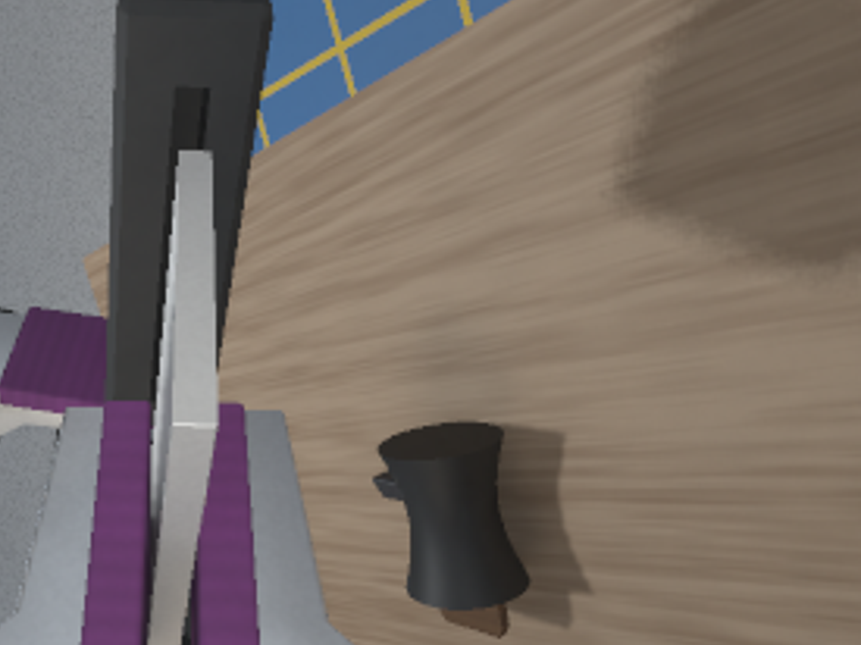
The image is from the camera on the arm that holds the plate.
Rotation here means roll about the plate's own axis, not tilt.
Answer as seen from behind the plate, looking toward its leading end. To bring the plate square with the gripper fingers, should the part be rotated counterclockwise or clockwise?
counterclockwise
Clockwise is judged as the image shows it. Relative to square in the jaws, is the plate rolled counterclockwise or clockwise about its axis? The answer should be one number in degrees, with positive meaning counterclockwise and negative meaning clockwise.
-4
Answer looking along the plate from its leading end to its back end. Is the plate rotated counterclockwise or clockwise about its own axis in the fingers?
counterclockwise
